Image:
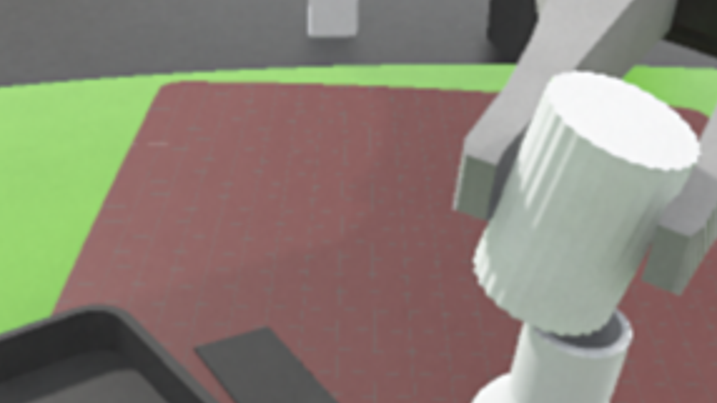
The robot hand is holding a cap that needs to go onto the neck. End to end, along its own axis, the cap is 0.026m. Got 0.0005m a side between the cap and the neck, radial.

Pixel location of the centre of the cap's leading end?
x=544, y=282

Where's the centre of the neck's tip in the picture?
x=580, y=320

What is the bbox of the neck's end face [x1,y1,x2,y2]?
[528, 288, 631, 355]

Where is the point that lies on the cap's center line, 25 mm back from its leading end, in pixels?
x=622, y=123

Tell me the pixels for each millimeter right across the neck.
7.7

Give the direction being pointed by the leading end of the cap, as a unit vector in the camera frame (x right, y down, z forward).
[-0.24, 0.67, 0.71]

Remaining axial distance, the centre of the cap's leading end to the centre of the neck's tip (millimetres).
3.7 mm

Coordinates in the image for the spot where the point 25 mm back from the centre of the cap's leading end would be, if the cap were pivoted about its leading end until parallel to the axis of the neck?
x=587, y=108

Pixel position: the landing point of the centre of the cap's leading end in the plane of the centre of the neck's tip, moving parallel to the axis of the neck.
x=538, y=305

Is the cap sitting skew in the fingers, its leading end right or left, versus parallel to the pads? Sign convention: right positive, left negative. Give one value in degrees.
-10

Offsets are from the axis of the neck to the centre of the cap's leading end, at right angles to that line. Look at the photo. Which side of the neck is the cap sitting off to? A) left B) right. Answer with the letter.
A

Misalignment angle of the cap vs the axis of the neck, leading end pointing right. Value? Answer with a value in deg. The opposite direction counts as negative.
-10
